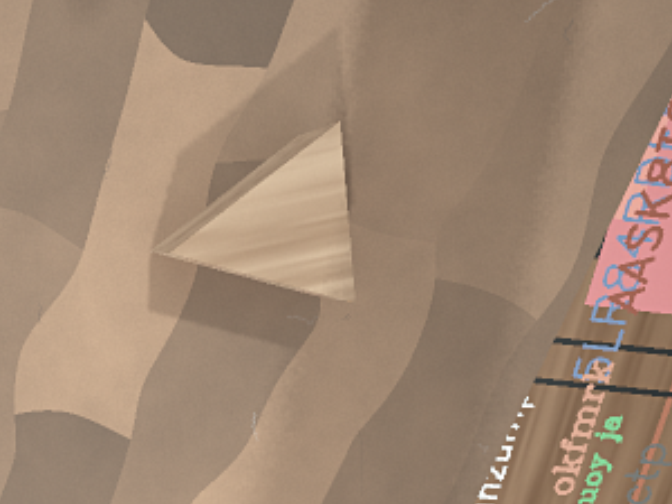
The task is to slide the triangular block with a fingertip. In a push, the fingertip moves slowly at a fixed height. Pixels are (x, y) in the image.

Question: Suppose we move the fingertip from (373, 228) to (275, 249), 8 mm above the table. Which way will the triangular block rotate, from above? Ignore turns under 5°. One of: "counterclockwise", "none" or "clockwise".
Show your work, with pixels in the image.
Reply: In the image, it goes mostly left.
The center of mass is at (269, 228). Projected to the push's height, it's at (262, 228).
The push's line passes below the center of mass.
Pushing left, below the center of mass, turns it clockwise.
Answer: clockwise
